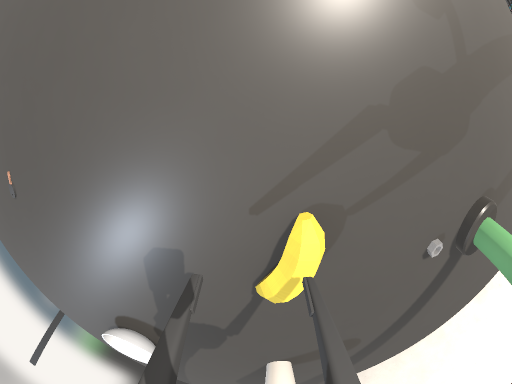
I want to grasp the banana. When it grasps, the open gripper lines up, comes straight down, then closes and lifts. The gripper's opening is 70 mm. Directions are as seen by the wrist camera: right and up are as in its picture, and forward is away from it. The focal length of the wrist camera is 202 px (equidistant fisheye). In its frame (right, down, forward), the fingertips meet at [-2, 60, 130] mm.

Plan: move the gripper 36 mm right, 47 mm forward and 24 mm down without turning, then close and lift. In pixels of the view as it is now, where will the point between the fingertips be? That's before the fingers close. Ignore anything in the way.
[291, 280]

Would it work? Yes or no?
Yes
